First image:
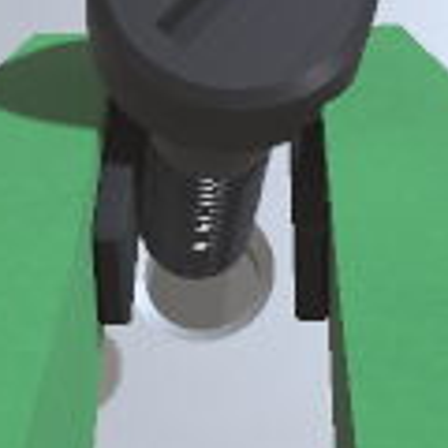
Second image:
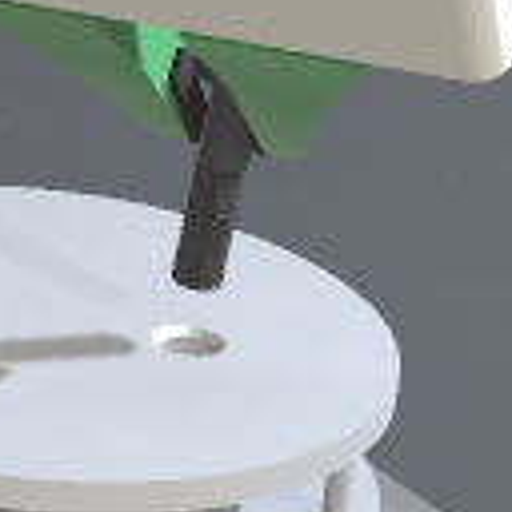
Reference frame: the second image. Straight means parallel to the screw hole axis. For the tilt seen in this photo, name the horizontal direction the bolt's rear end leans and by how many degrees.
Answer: Right, 5°
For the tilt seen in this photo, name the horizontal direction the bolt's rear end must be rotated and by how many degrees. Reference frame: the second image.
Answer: Left, 5°
